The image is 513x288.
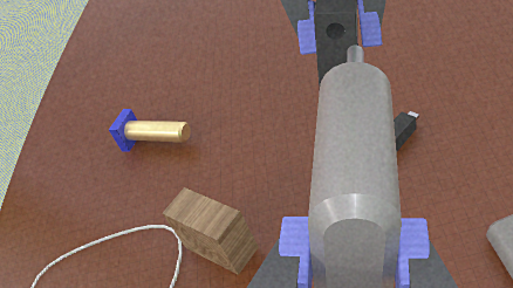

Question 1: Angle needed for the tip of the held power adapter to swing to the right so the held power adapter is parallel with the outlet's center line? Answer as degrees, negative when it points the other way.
0
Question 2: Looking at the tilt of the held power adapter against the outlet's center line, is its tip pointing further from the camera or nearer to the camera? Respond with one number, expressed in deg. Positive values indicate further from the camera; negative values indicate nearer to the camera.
-2
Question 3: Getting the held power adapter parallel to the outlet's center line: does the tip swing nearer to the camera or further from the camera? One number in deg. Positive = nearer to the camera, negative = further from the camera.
-2
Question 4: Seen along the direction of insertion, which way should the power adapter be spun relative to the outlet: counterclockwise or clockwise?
It should be spun counterclockwise.
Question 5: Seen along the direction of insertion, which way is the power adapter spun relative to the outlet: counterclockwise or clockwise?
It's spun clockwise.
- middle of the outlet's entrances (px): [337, 59]
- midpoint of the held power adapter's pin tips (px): [355, 79]
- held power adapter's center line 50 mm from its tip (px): [354, 218]
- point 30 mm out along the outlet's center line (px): [332, 120]
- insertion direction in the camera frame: [0.02, -0.73, 0.68]
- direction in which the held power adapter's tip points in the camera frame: [0.02, -0.76, 0.65]
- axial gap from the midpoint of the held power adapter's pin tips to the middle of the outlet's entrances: 10 mm
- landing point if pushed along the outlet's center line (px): [355, 60]
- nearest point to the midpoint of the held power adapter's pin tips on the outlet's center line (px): [335, 78]
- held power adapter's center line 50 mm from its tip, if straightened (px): [353, 212]
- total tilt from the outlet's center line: 2°
